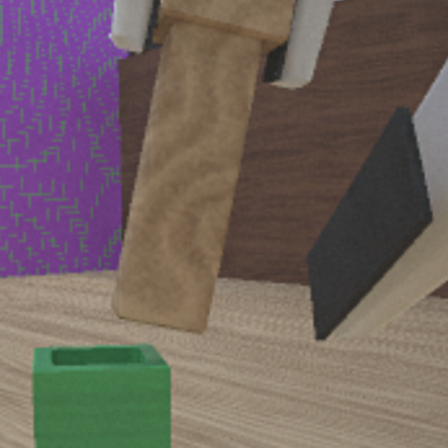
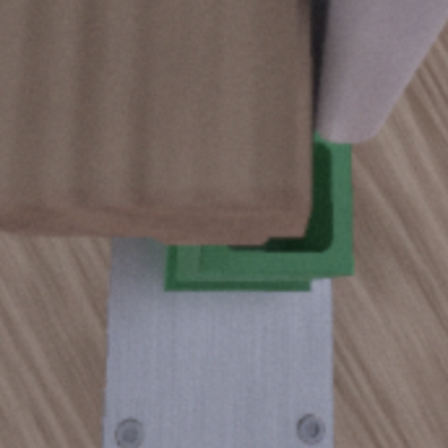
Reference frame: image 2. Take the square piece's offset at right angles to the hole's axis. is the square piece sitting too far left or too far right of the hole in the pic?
too far left
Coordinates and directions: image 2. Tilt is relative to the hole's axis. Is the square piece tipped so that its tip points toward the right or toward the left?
Its tip points toward the right.
